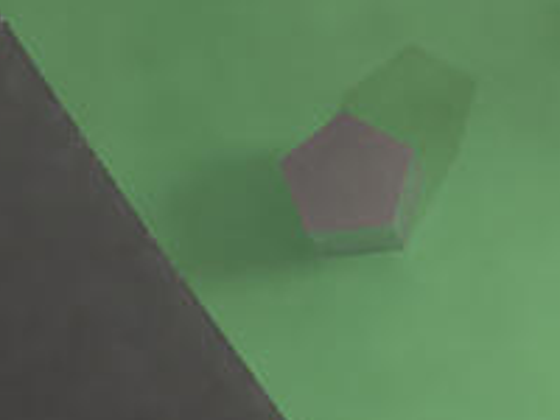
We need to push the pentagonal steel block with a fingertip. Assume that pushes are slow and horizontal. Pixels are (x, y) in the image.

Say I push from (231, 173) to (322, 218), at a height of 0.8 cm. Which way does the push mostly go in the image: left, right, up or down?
right

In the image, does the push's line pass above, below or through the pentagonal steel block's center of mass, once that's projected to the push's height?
Below it

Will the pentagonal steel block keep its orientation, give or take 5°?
No
